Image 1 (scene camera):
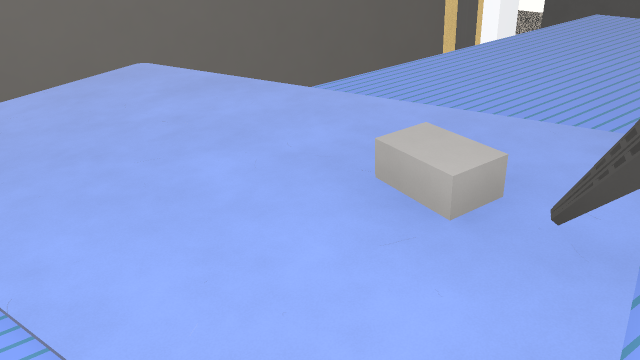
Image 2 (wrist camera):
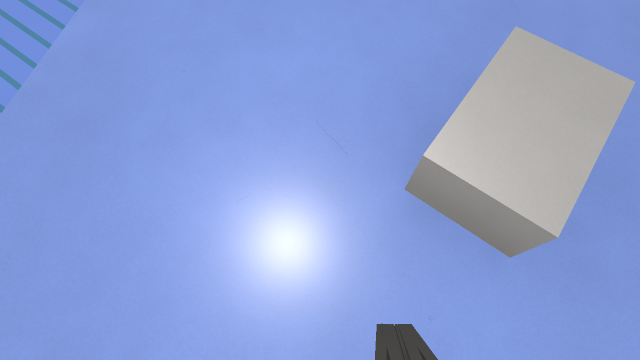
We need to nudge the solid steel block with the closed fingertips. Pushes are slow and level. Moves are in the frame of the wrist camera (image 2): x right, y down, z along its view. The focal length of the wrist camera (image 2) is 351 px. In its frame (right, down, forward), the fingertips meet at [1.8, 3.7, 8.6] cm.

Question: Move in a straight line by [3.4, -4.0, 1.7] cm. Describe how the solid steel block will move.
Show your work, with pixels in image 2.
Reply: The push goes from [393, 330] to [495, 169].
In image 2, it goes mostly up.
The center of mass is at [513, 138]. Projected to the push's height, it's at [517, 134].
The push's line passes through the center of mass.
Pushing up, through the center of mass, slides it with almost no turn.
Answer: It slides along with almost no turn.
